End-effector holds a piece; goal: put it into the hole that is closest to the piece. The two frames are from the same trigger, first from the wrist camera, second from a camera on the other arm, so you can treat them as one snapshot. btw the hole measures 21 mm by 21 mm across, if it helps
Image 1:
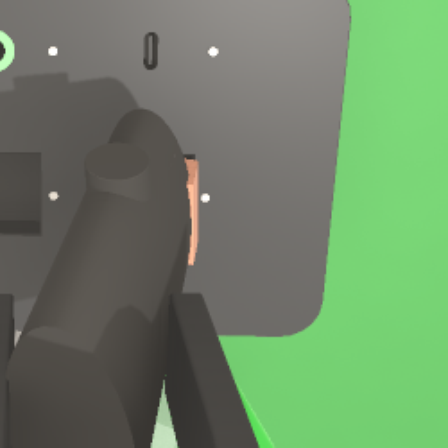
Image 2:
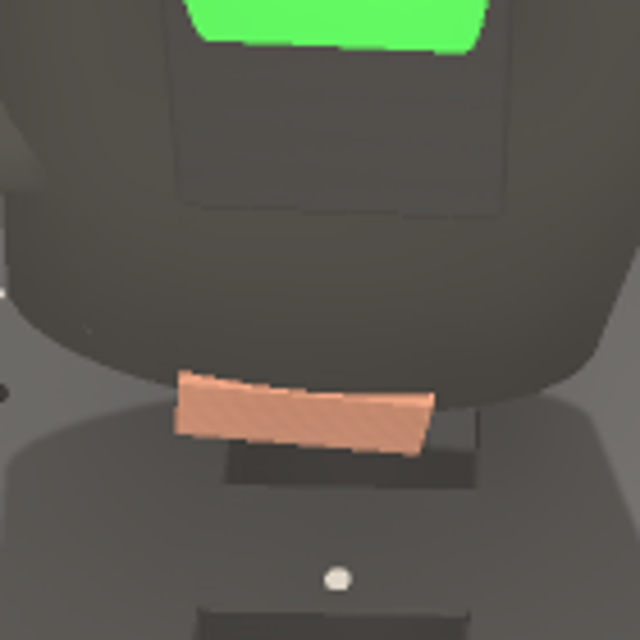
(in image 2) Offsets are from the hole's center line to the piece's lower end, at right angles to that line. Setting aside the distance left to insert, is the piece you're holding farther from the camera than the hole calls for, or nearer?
Farther
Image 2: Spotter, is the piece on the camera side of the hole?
No
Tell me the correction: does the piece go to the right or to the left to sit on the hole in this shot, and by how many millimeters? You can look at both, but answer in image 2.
To the right, 4.5 millimeters
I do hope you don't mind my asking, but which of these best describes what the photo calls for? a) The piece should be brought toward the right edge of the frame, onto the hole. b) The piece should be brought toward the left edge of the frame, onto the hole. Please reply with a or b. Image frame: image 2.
a
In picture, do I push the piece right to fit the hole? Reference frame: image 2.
Yes
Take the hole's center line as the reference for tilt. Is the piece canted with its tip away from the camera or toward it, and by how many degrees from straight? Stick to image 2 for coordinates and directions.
Tip away from the camera, 19°
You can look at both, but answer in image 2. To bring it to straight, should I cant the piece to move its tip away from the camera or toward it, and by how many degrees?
Tip toward the camera, 19°
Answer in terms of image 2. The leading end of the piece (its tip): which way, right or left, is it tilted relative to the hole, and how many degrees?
Left, 8°
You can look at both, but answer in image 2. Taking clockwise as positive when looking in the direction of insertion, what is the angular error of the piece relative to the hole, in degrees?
-3°
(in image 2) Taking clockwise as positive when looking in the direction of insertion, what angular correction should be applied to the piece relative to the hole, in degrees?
3°
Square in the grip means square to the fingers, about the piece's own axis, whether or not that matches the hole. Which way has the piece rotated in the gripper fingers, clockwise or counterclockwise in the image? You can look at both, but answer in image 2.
Counterclockwise
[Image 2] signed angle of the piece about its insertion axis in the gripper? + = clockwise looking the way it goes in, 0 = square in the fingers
-5°
